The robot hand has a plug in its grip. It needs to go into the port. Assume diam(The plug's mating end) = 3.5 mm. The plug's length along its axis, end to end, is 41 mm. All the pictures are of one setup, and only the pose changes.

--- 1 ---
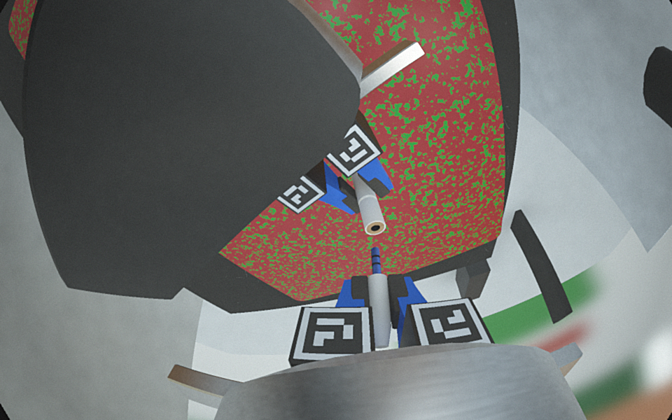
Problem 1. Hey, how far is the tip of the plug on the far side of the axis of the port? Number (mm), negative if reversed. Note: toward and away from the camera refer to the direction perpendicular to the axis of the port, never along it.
1.5
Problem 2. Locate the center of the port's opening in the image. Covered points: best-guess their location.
(375, 228)
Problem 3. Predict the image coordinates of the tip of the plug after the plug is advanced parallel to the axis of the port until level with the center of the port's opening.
(370, 231)
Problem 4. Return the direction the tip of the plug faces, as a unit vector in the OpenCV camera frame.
[0.02, -0.71, 0.71]
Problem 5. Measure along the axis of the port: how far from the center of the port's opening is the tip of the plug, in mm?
9.2 mm

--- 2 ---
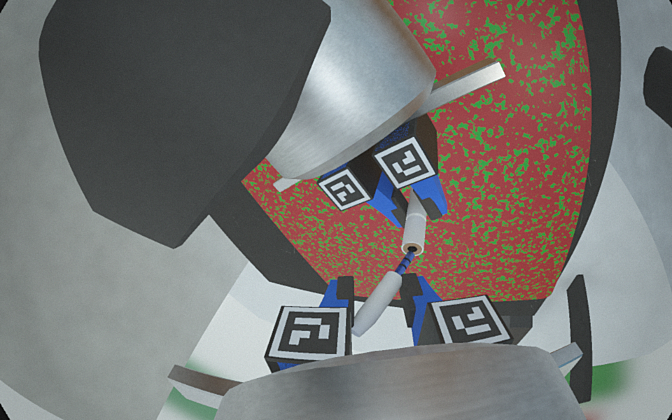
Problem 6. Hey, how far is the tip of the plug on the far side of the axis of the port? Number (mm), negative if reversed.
2.4
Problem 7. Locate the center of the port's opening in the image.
(412, 249)
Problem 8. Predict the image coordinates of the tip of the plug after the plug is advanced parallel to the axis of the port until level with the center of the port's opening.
(411, 252)
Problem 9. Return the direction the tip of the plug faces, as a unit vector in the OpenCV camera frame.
[0.61, -0.55, 0.56]
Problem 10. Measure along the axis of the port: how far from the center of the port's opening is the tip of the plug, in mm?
0.6 mm

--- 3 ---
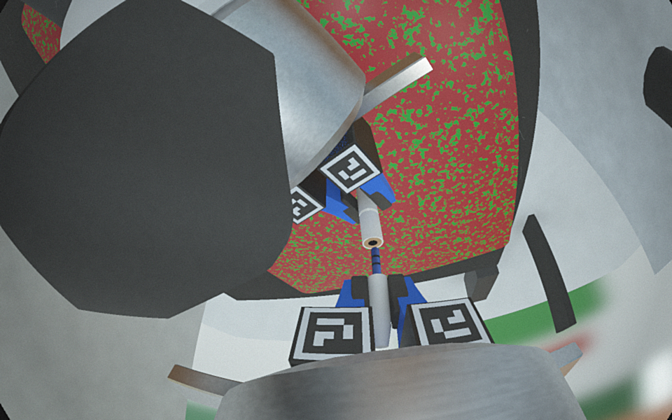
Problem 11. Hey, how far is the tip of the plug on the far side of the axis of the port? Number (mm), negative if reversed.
-3.1
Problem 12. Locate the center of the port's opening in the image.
(372, 242)
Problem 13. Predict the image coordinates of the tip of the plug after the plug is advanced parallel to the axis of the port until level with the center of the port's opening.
(373, 238)
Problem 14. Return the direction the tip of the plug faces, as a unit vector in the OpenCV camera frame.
[0.02, -0.71, 0.71]
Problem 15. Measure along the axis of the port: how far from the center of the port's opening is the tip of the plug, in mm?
5.1 mm

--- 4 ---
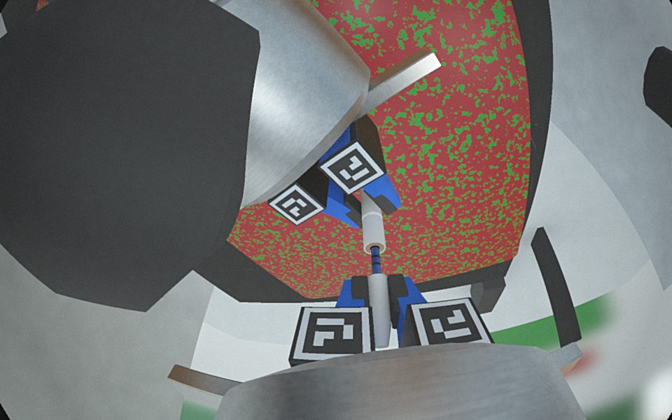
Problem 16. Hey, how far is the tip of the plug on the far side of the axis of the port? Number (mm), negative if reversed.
0.0
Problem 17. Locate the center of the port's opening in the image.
(374, 248)
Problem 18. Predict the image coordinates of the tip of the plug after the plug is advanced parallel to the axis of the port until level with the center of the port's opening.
(374, 248)
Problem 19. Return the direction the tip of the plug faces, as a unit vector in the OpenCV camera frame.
[0.02, -0.71, 0.71]
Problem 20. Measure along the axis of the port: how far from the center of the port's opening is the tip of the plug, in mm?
0.1 mm

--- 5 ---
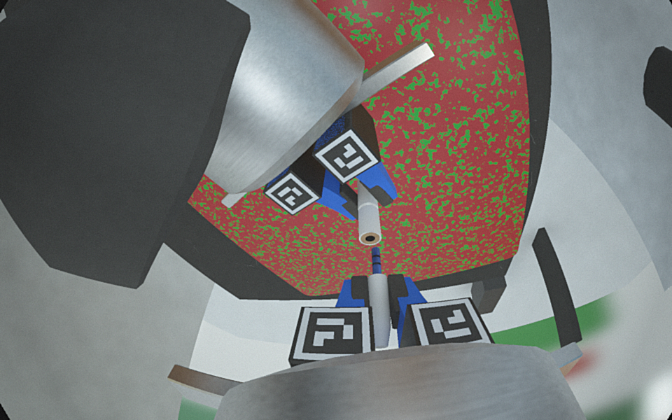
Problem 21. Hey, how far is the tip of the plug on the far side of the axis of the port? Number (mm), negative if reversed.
3.0
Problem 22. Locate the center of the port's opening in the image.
(370, 238)
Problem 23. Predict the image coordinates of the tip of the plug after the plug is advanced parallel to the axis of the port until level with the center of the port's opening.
(374, 242)
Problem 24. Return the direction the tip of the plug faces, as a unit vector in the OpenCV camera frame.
[0.03, -0.71, 0.71]
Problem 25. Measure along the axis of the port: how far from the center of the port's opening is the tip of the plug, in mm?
3.1 mm

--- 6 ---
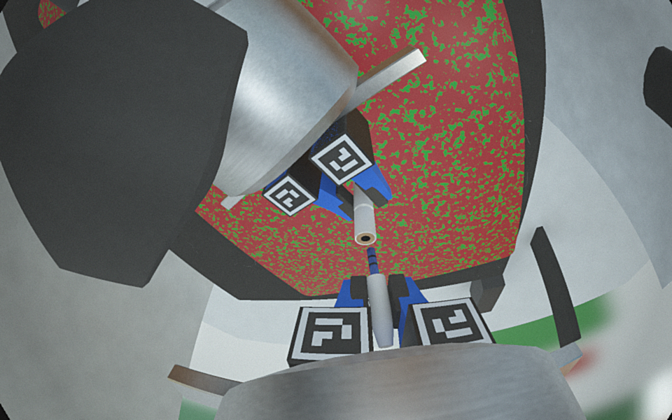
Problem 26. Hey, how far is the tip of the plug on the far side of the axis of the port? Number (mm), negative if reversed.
0.3
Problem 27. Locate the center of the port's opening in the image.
(365, 238)
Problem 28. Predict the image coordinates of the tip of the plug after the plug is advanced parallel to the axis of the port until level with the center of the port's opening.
(369, 238)
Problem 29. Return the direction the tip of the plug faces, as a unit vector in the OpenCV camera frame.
[-0.06, -0.71, 0.70]
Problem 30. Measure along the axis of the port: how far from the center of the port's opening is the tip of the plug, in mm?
5.2 mm

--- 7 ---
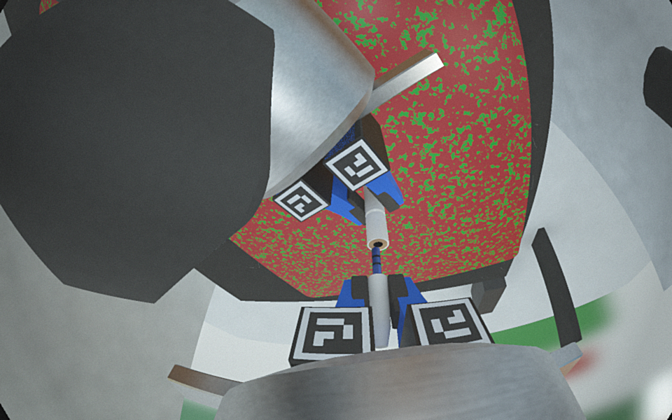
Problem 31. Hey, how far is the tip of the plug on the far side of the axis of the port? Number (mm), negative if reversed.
-0.4
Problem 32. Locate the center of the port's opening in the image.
(378, 244)
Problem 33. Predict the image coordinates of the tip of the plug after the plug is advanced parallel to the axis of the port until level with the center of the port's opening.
(375, 244)
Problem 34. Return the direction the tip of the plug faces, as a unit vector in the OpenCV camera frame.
[0.04, -0.71, 0.71]
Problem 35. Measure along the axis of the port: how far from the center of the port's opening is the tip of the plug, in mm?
2.2 mm

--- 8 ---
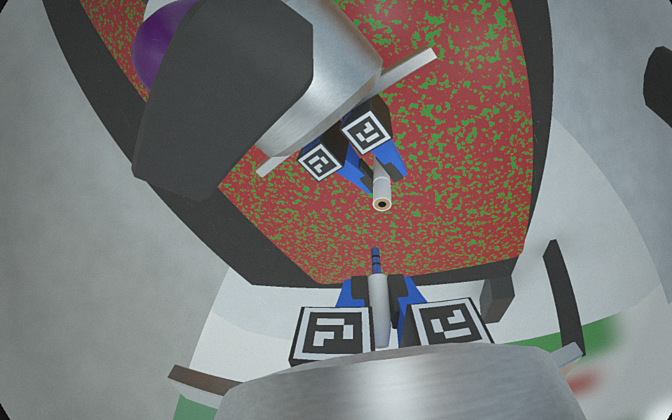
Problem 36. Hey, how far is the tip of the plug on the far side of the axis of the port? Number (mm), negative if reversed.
-0.9
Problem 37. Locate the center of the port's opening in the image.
(382, 204)
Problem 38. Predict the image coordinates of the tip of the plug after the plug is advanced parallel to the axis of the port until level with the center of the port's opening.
(375, 202)
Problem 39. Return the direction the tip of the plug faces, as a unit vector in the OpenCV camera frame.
[0.02, -0.71, 0.71]
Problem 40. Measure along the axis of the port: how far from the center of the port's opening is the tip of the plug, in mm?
27.4 mm
